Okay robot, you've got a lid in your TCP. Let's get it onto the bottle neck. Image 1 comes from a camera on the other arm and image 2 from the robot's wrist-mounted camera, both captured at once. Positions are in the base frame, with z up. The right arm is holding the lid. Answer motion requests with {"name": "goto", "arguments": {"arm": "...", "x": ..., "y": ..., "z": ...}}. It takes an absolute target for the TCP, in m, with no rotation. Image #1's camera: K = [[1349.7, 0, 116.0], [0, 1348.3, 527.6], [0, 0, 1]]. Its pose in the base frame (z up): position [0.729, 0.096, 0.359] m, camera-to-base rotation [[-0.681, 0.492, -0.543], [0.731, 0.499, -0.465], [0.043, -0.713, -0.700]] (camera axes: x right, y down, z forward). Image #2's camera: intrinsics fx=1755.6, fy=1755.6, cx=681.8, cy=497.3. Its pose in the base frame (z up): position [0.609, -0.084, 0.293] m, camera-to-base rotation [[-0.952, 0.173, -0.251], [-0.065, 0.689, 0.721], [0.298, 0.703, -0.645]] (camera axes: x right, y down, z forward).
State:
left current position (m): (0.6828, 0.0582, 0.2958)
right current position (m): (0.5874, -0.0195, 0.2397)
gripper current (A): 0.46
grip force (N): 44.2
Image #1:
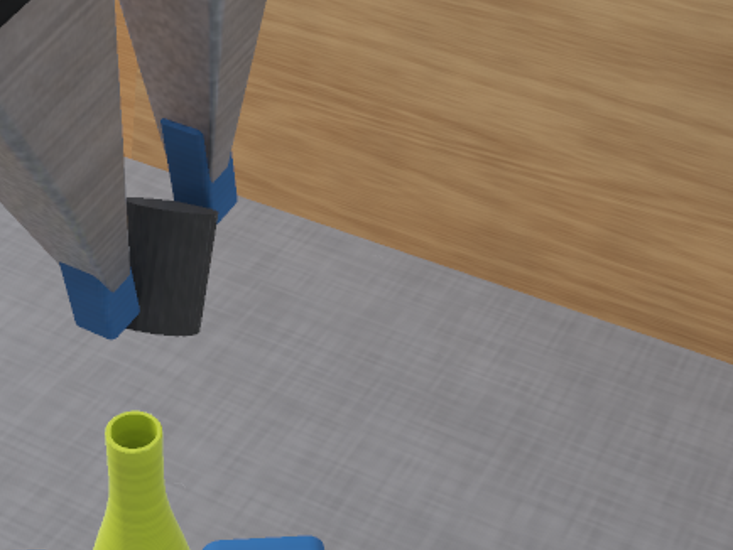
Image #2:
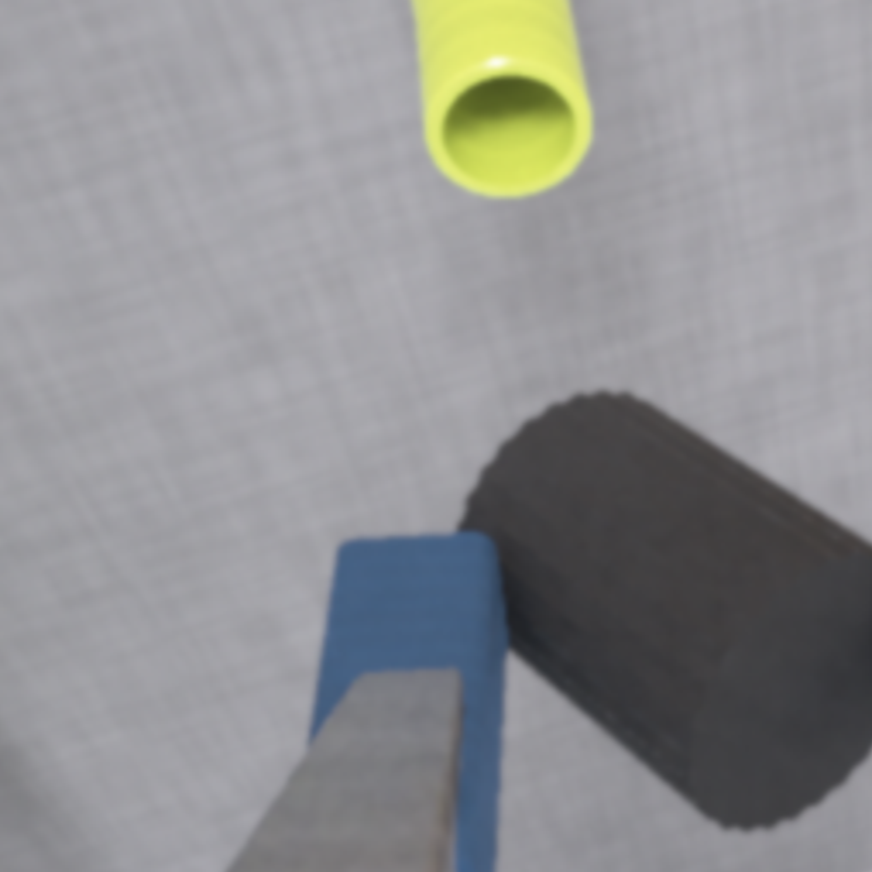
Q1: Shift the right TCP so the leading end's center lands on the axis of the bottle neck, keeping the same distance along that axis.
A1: {"name": "goto", "arguments": {"arm": "right", "x": 0.5884, "y": -0.0244, "z": 0.2396}}
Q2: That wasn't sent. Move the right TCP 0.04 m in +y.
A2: {"name": "goto", "arguments": {"arm": "right", "x": 0.5874, "y": 0.0205, "z": 0.2397}}
